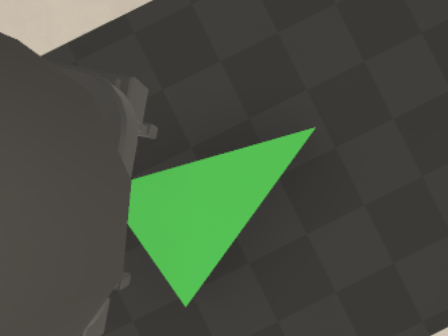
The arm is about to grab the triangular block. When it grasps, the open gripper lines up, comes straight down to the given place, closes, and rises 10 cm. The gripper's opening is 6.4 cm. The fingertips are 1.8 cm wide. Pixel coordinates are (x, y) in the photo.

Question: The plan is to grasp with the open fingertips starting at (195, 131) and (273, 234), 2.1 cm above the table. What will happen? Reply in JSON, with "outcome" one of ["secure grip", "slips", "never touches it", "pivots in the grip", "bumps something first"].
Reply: {"outcome": "secure grip"}
